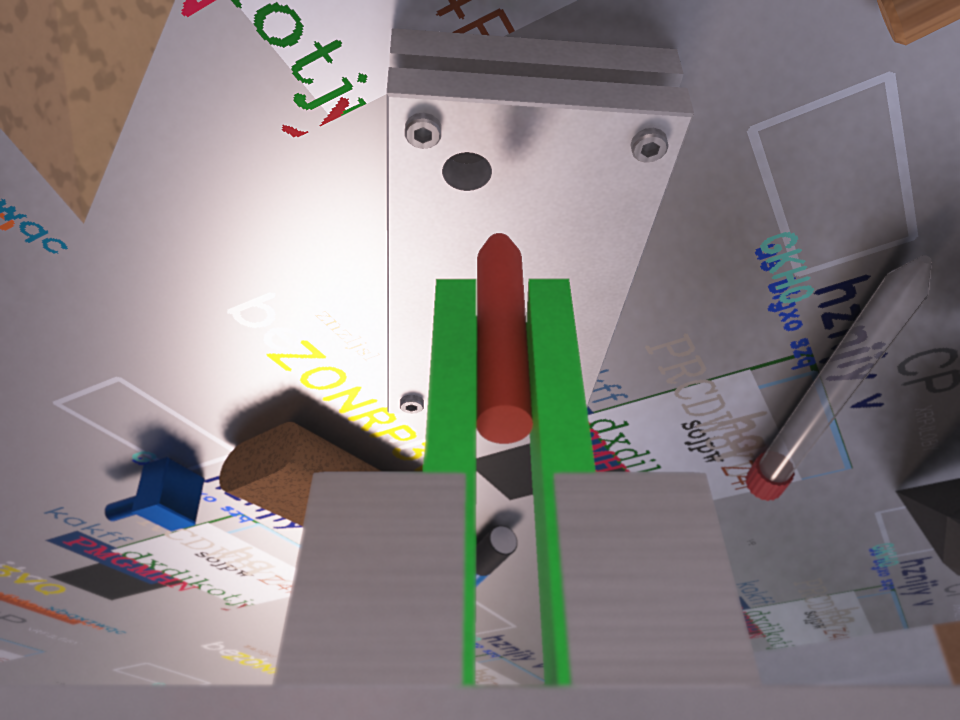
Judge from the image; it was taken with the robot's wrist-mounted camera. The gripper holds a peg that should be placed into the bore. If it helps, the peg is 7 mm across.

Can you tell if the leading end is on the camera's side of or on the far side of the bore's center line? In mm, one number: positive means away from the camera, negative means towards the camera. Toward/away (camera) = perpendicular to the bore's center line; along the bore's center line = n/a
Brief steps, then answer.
Leading end at (499, 243), bore at (467, 172)
Gap along the axis ≈ 8.5 mm
Pushed straight in, it lands at (497, 206)
Its miss has a component of 35.1 px away from the camera
Scale that way ≈ 4.68 px/mm
Offset = 35.1 / 4.68 = 7.5 mm
So: 7.5
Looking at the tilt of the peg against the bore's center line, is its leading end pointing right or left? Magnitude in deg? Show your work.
Leading end at (499, 243)
30 mm back along its center line: (502, 372)
If it were straight, that would be at (505, 401)
The difference has a component of 2.4 px left
At about 7.41 px/mm, that's 2.4 / 7.41 = 0.3 mm
Its back end leans asin(0.3 / 30) = 1° that way, so its leading end points right
So: Right, 1 degree
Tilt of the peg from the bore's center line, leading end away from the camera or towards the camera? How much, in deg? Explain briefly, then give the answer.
If it were straight, the peg would be seen about 46° from end-on
It's seen about 34° from end-on
Its back end leans 46 - 34 = 12° towards the camera, so its leading end points away from the camera
So: Away, 12 degrees
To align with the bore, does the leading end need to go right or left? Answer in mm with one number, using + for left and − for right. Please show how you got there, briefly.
Leading end at (499, 243), bore at (467, 172)
Gap along the axis ≈ 8.5 mm
Pushed straight in, it lands at (497, 206)
Its miss has a component of 29.6 px right
Scale that way ≈ 6.18 px/mm
Offset = 29.6 / 6.18 = 4.8 mm
So: 4.8
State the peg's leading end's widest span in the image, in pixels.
25 px
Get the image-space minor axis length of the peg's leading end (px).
21 px
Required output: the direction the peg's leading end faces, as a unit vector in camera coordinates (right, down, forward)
[0.00, -0.67, 0.74]
